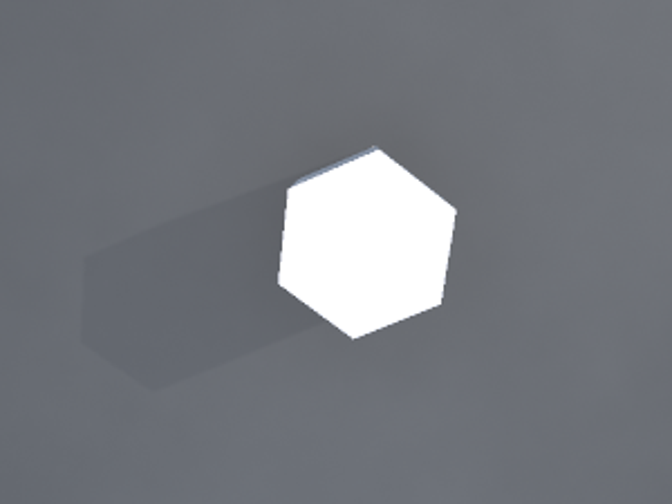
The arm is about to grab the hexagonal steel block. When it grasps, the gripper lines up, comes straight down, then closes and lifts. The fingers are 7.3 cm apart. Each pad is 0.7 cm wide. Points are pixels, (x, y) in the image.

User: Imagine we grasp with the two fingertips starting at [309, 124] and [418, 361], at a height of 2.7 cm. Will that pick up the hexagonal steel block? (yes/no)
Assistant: yes
